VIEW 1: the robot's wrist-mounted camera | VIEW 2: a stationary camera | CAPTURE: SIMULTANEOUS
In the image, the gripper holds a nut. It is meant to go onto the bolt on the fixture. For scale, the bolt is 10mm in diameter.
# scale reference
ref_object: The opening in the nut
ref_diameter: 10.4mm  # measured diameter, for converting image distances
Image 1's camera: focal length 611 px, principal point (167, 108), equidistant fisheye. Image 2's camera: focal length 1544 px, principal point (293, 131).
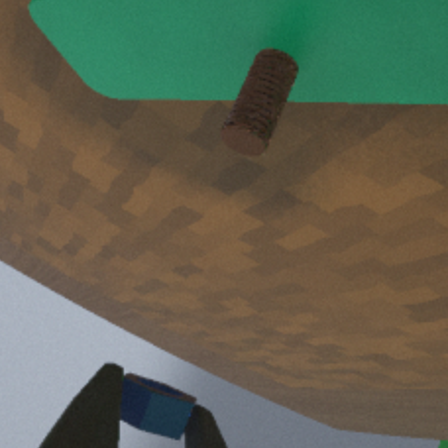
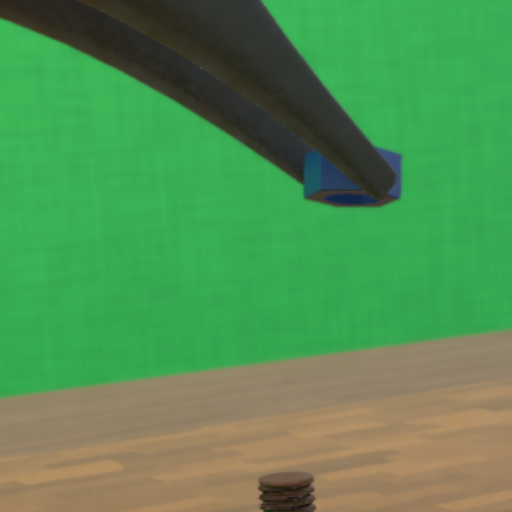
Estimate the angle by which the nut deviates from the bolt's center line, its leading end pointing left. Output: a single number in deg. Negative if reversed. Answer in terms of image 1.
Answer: 4

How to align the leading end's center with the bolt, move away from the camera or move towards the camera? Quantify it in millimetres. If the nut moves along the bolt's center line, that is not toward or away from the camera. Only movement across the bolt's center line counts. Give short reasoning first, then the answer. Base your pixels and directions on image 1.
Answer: Image 1: leading end at (160, 387), bolt at (242, 142)
Image 2: leading end at (351, 199), bolt at (285, 476)
Let g be the gap along the axis, d the offset away from image 1's camera, and s the offset to the right in image 1
s ≈ 5.4 mm
In image 1 it looks 53.4 mm out along the axis: 0.88 g + 0.48 d - 0.01 s = 53.4
In image 2 it looks 16.1 mm across the axis (right is positive): 0.74 d - 0.68 s = 16.1
Solving: g = 46.2 mm, d = 26.7 mm
Answer: Towards, 26.7 mm

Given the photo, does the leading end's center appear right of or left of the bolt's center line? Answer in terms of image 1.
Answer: Right

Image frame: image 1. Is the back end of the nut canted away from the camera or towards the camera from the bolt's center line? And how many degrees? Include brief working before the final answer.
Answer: If it were straight, the nut would be seen about 85° from end-on
It's seen about 98° from end-on
Its back end leans 98 - 85 = 13° away from the camera, so its leading end points towards the camera
Answer: Away, 13°
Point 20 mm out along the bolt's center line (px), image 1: (202, 231)
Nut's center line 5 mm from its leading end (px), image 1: (151, 408)
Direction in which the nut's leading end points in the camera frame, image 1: [0.35, -0.89, 0.29]
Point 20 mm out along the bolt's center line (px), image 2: (277, 360)
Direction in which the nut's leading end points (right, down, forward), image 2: [-0.03, 0.97, -0.23]
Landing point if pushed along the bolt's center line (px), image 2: (370, 447)
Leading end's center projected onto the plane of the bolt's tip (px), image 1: (243, 203)
